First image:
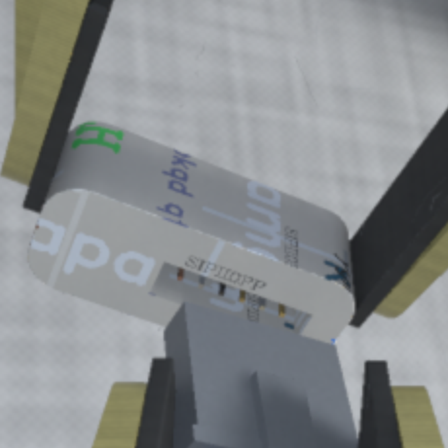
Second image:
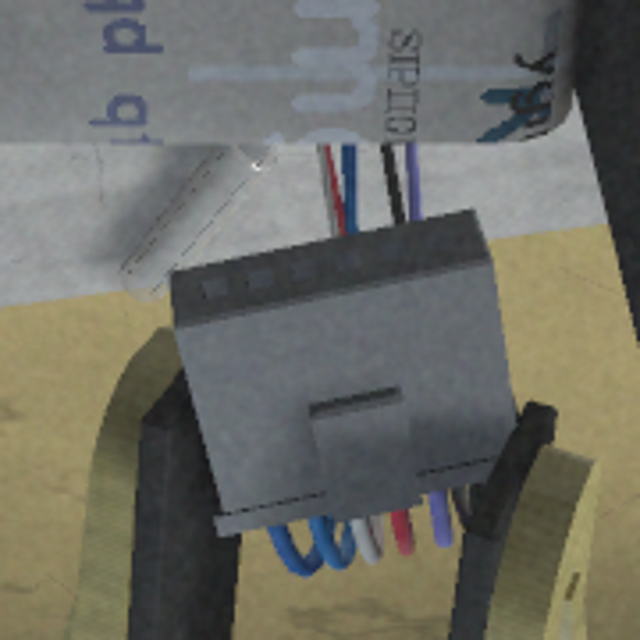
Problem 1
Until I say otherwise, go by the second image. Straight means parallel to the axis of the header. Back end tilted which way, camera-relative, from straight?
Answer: Away from the camera.
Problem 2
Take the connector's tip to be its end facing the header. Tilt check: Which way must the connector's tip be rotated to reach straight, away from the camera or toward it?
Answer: The tip must be rotated 3.4° away from the camera.
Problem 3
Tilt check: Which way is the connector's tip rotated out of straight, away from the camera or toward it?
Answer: The tip is rotated 3.4° toward the camera.
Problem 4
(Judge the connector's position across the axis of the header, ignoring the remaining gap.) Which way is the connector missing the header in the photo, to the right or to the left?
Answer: It's missing it to the right.
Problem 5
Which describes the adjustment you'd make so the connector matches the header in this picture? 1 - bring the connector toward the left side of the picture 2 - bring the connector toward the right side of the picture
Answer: 1
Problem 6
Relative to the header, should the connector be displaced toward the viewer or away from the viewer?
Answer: Away from the viewer
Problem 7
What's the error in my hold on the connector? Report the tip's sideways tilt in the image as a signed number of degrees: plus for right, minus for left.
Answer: -10.3°
